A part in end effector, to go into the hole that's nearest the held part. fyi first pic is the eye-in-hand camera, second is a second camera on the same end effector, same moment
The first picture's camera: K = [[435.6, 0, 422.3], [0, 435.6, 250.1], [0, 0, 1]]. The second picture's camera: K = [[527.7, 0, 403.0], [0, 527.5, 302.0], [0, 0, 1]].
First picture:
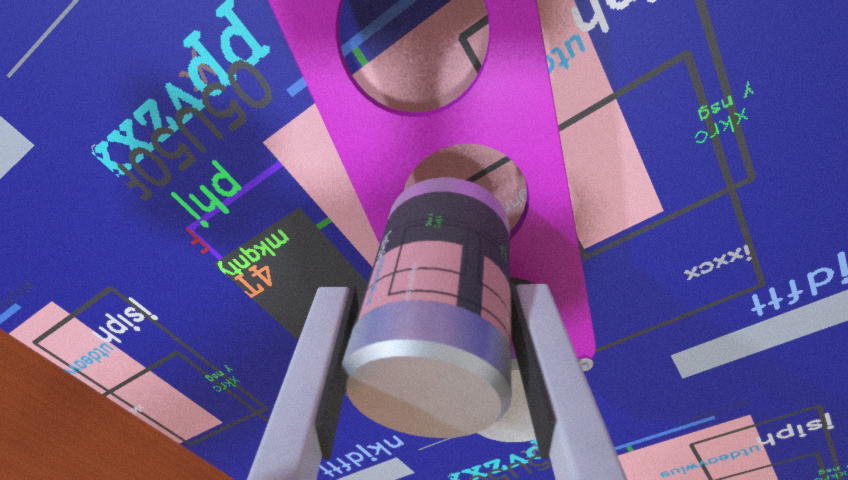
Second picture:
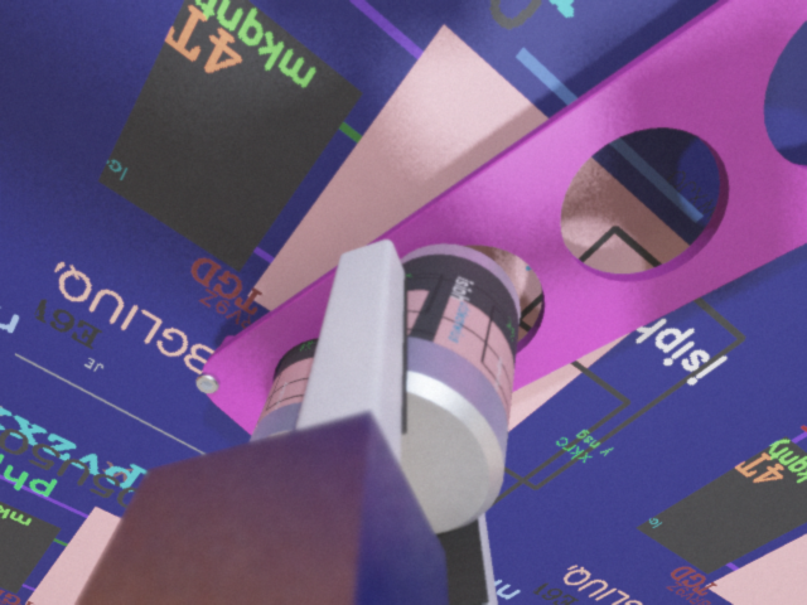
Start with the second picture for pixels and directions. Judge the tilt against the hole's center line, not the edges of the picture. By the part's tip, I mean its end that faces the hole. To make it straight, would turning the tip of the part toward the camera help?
Yes

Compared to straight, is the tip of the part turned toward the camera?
No

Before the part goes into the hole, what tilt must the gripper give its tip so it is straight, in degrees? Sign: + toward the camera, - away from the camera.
+4.2°

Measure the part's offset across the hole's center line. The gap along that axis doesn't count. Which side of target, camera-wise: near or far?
Near.

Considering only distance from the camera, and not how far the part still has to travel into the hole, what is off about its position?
It is too close to the camera

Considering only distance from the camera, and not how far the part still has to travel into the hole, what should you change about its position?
Move it farther from the camera

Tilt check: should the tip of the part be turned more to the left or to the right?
left

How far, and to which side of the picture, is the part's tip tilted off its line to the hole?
10.6° to the right

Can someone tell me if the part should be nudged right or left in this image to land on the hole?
It should be nudged right.

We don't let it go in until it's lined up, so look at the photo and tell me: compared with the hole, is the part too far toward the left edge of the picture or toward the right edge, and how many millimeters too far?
Toward the left edge, 5.7 mm
